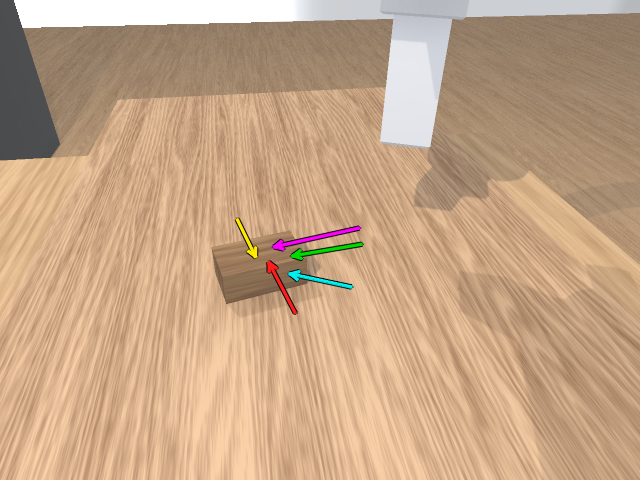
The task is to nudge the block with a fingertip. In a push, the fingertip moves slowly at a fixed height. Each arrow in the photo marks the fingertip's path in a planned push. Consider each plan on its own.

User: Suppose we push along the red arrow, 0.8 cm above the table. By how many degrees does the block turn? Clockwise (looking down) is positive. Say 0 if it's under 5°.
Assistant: -54

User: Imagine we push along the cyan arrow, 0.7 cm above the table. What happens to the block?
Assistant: It slides, and turns counterclockwise by about 10° (seen from above).
